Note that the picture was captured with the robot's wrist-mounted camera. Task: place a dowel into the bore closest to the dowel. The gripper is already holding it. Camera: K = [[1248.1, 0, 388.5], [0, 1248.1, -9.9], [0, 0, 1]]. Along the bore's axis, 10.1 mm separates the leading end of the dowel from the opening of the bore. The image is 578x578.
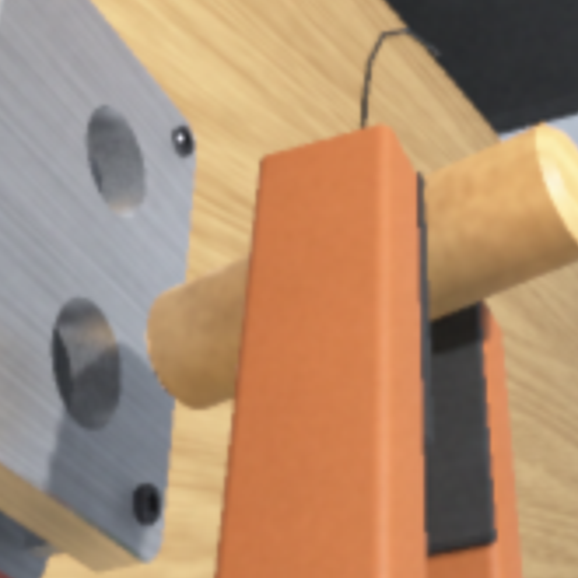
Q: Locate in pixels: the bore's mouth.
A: [88, 362]
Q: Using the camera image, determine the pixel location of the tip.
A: [179, 352]
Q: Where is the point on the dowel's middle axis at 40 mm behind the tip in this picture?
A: [501, 216]
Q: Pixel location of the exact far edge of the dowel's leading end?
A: [206, 344]
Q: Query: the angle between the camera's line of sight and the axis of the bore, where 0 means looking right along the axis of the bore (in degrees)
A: 60 deg
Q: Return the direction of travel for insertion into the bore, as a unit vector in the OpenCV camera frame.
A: [-0.93, 0.28, 0.23]
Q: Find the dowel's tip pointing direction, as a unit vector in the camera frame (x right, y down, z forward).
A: [-0.84, 0.43, 0.33]
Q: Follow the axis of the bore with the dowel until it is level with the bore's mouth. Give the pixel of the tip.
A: [97, 371]
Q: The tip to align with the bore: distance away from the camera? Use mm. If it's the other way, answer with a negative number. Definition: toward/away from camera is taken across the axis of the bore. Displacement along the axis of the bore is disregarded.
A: -2
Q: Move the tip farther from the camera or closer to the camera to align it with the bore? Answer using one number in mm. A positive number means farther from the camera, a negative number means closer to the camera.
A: -2
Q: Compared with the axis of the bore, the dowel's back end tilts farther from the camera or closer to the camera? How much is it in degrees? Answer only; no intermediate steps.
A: Closer, 8 deg
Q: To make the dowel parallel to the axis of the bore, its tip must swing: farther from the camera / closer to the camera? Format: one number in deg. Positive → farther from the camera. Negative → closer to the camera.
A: -8
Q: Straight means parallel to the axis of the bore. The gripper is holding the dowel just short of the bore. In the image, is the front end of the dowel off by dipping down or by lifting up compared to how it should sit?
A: down
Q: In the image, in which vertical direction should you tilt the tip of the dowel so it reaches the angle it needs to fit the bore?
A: Up
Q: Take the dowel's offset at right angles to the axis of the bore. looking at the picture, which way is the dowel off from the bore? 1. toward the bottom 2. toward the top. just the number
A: 1
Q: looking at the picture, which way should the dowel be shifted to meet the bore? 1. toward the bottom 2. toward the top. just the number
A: 2
